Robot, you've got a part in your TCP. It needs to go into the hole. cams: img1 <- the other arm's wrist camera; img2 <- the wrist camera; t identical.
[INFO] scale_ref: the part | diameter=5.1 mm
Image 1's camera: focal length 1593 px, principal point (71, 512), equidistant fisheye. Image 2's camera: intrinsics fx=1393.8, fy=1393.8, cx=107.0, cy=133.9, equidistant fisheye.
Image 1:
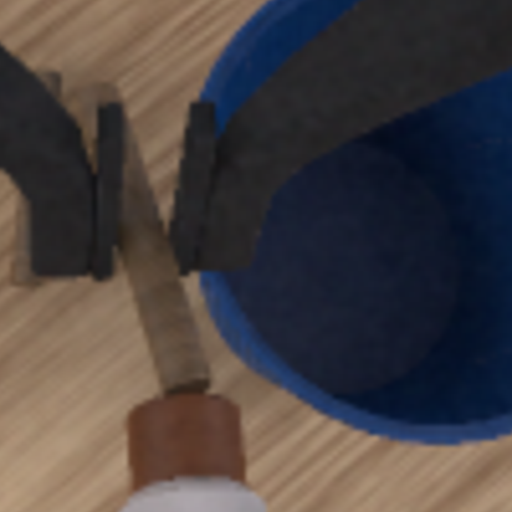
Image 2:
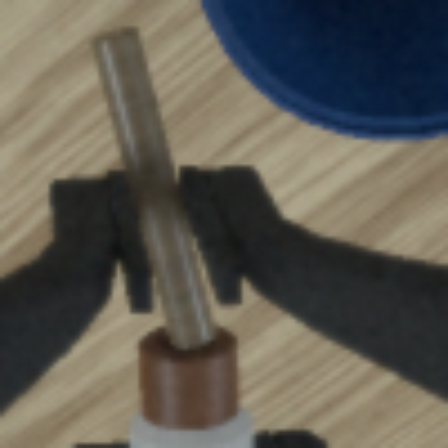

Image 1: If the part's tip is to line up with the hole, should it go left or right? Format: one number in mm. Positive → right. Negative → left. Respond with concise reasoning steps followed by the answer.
Tip at (188, 389), hole at (182, 412)
Gap along the axis ≈ 1.1 mm
Pushed straight in, it lands at (189, 400)
Its miss has a component of 7.9 px right
Scale that way ≈ 10.44 px/mm
Offset = 7.9 / 10.44 = 0.8 mm
Answer: -0.8
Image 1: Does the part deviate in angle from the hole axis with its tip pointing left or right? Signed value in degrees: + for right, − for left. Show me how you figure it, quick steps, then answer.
Tip at (188, 389)
30 mm back along its center line: (106, 129)
If it were straight, that would be at (164, 120)
The difference has a component of 58.0 px left
At about 9.75 px/mm, that's 58.0 / 9.75 = 5.9 mm
Its tail end leans asin(5.9 / 30) = 11° that way, so its tip points right
Answer: 11
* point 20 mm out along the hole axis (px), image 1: (166, 228)
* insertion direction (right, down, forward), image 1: [0.05, 0.95, -0.30]
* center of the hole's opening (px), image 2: (187, 339)
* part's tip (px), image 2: (194, 339)
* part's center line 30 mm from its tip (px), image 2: (124, 74)
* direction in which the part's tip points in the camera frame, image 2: [0.25, 0.94, 0.22]
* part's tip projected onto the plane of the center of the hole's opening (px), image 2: (194, 348)
